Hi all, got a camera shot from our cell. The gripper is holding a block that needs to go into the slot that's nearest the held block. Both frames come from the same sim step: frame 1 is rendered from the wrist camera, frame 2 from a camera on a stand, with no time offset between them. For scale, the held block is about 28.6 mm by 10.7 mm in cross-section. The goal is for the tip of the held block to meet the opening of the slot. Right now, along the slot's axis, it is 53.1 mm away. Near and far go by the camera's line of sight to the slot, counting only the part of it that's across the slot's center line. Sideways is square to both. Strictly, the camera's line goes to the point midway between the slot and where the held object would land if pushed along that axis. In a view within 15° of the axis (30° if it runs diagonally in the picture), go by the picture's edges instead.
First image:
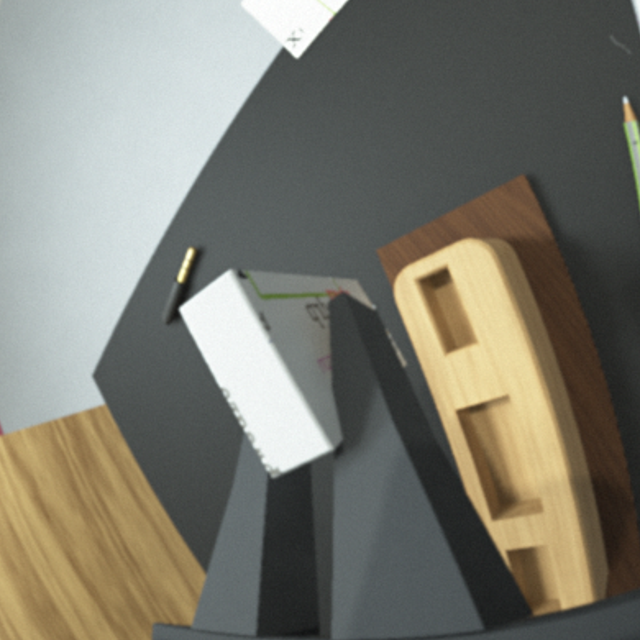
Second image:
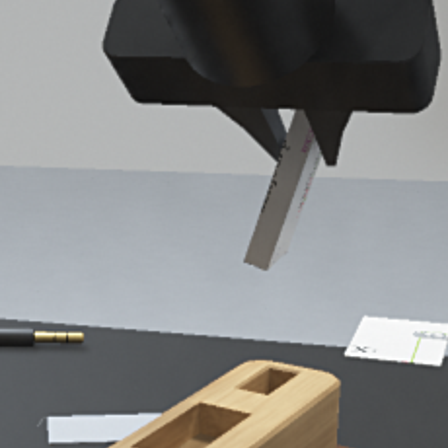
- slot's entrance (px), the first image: [447, 311]
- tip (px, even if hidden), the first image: [367, 330]
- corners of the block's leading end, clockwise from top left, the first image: [330, 299], [356, 282], [404, 362], [376, 378]
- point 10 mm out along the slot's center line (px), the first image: [438, 315]
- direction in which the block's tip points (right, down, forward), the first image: [0.36, -0.05, 0.93]
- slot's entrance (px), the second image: [268, 379]
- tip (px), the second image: [265, 257]
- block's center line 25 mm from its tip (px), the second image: [284, 203]
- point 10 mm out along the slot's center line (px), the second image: [269, 357]
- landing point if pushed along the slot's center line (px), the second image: [261, 373]
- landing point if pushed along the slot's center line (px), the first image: [430, 305]
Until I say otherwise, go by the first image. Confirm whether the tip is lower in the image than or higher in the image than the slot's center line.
higher
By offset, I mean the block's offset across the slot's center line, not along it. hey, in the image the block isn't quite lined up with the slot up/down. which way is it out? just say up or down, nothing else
up
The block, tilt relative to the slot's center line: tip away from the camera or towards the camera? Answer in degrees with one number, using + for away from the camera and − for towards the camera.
18
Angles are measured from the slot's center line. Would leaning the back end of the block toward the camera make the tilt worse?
Yes
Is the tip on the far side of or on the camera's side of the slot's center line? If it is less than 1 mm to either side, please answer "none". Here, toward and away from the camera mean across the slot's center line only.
far side
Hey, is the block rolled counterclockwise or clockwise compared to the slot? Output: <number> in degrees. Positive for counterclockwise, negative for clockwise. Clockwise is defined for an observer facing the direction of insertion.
9
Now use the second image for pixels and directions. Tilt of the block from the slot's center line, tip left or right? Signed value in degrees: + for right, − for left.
-16
